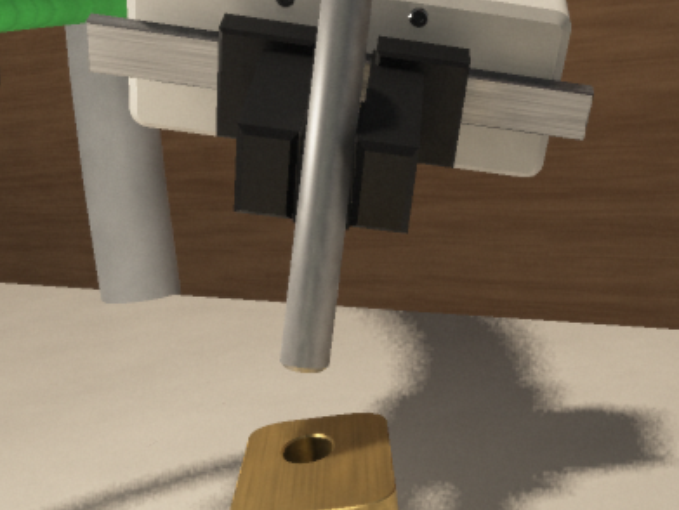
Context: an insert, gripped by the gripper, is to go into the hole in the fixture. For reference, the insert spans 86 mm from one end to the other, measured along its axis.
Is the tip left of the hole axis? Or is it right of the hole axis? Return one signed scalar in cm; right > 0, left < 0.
0.15

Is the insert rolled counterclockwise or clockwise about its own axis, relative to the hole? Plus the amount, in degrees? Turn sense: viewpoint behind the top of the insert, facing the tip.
2 degrees clockwise

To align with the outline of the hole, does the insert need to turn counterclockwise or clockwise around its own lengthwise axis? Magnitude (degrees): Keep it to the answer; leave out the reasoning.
2 degrees counterclockwise

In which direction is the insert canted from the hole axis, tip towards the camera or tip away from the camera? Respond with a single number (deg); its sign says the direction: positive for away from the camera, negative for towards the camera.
-6

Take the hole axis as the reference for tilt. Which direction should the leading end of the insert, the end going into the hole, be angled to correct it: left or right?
right

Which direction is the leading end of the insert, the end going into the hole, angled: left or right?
left

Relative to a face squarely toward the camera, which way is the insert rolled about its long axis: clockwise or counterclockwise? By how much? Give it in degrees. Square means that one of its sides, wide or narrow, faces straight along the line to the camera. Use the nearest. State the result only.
3 degrees clockwise

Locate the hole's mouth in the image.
(307, 448)

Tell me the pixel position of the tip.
(304, 368)

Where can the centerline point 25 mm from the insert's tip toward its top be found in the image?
(316, 259)

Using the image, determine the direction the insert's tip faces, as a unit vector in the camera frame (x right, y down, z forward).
[-0.12, 0.99, 0.06]

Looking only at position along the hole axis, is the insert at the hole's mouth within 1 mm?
no

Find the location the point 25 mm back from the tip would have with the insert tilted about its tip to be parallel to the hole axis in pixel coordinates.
(290, 260)

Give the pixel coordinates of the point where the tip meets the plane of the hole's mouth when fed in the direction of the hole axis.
(314, 447)
